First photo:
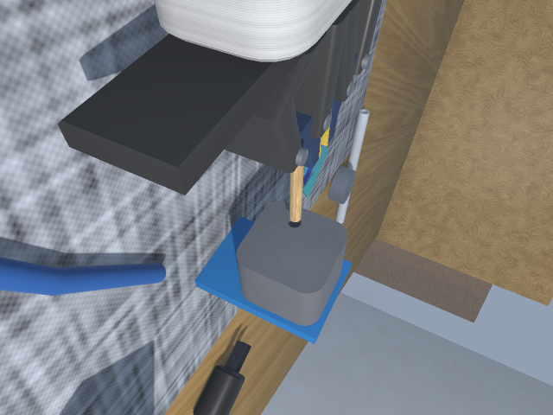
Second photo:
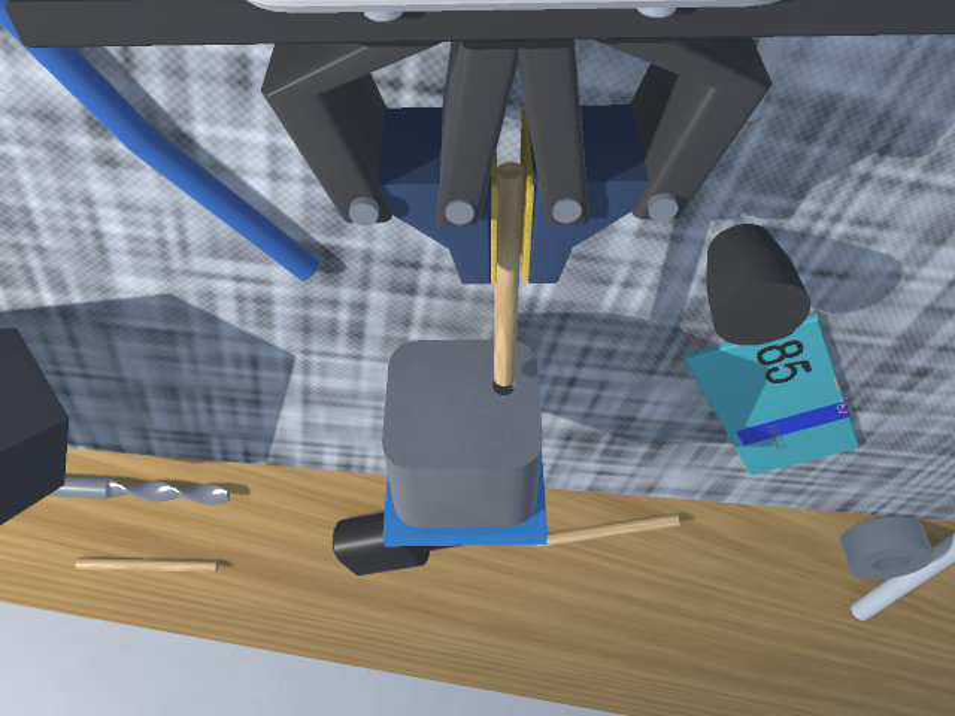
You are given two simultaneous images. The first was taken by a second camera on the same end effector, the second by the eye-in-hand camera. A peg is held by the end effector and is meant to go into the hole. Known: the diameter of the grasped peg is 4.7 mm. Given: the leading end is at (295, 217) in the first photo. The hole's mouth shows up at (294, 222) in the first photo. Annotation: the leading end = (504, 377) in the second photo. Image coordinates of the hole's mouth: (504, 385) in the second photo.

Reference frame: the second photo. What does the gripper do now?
It's lined up and straight, so slide it straight in.
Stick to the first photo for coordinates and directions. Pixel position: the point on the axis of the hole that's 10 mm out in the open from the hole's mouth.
(295, 206)
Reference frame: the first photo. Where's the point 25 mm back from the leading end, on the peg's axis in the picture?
(296, 173)
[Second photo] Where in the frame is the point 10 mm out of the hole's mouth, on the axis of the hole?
(504, 358)
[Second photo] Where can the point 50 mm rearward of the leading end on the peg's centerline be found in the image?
(509, 205)
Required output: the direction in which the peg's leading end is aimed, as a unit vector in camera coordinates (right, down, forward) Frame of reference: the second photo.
[0.01, 0.63, 0.78]
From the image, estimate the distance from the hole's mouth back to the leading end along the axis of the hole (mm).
3.2 mm
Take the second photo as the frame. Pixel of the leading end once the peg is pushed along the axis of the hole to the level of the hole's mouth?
(504, 386)
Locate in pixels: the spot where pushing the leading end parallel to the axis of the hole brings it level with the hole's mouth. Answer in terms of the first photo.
(294, 222)
